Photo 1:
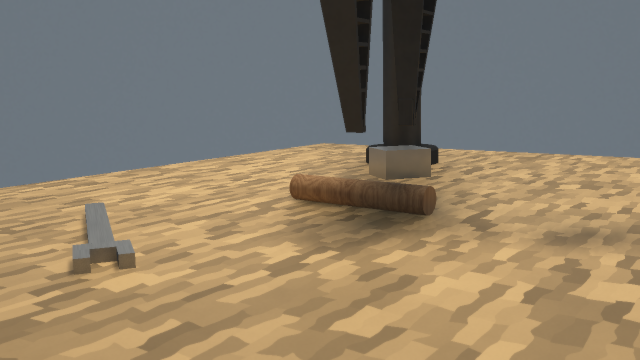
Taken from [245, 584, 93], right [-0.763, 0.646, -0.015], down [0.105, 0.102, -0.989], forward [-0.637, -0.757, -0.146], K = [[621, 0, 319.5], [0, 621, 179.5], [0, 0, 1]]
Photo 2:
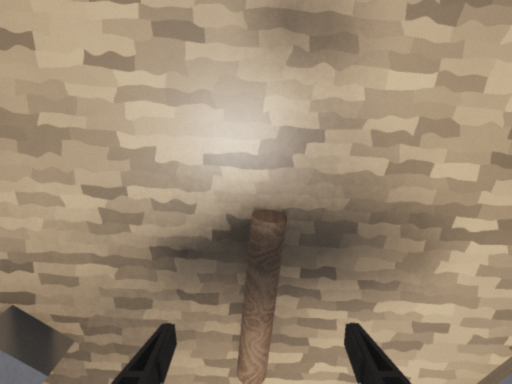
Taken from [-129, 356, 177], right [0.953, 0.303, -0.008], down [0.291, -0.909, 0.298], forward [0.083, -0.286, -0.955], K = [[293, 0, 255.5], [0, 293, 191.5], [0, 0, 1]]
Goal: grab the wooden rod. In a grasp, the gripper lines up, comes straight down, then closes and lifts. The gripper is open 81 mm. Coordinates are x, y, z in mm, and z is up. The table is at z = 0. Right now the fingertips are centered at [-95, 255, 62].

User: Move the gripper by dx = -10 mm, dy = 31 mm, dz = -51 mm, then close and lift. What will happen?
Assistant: It's held firmly, and lifts cleanly.
